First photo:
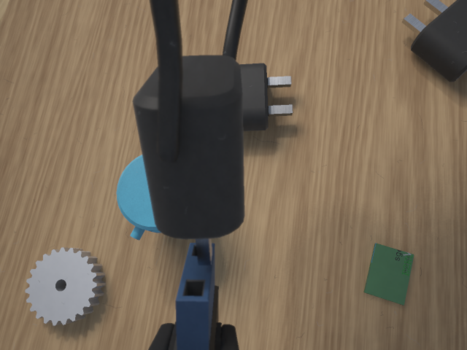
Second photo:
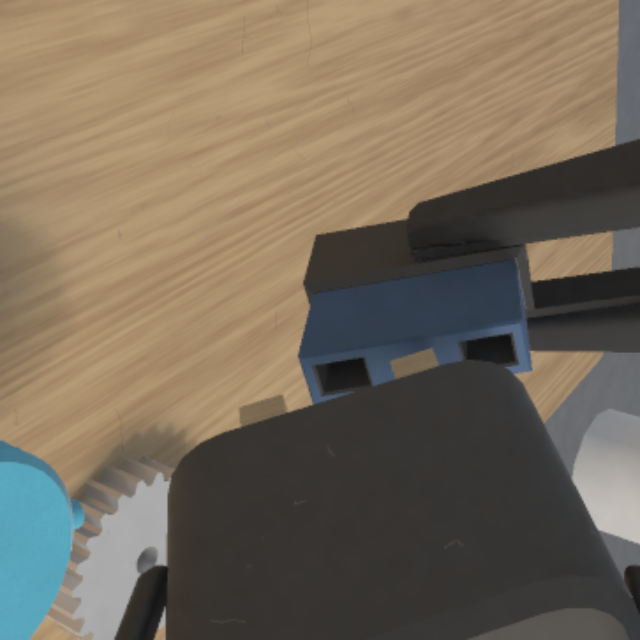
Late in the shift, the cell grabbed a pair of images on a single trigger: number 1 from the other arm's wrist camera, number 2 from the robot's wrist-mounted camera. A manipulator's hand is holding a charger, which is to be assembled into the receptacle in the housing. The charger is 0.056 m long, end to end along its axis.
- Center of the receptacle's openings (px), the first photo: (198, 267)
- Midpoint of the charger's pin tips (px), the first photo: (207, 236)
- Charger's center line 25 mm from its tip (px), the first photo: (202, 174)
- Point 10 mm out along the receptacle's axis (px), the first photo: (197, 239)
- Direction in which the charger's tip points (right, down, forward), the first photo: [0.03, 0.86, 0.51]
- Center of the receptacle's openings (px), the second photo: (415, 365)
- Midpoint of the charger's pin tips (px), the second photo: (339, 386)
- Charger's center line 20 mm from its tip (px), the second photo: (361, 479)
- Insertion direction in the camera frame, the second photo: [0.02, -0.45, 0.89]
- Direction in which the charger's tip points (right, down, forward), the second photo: [-0.23, -0.44, 0.87]
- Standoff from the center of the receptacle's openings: 5.7 mm
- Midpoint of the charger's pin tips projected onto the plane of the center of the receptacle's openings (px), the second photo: (343, 363)
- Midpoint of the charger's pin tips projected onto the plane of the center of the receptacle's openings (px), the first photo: (207, 251)
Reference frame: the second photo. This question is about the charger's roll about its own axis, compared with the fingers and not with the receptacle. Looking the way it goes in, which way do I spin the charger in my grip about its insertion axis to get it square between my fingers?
Clockwise
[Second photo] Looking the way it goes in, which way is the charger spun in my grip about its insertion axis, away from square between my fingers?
Counterclockwise
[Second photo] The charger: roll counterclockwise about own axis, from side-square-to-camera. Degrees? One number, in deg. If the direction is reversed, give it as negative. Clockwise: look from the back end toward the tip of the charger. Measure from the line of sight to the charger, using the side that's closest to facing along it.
3
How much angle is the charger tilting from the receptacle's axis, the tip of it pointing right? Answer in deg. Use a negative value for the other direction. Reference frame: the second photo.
-14
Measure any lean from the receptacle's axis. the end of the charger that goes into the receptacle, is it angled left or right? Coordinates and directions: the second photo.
left
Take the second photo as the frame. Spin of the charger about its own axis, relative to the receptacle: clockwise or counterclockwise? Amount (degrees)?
0 degrees
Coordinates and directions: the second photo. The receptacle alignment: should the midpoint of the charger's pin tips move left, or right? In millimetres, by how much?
10.5 mm right
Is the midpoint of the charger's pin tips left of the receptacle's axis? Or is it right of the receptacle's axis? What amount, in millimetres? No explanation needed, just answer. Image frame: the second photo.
10.5 mm left
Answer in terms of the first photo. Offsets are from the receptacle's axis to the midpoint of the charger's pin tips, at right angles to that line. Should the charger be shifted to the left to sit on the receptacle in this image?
Yes
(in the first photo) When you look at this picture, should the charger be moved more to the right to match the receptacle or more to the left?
left
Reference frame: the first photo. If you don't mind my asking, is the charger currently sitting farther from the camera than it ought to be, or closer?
farther
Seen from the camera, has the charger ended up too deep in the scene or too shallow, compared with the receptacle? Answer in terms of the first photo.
Too deep
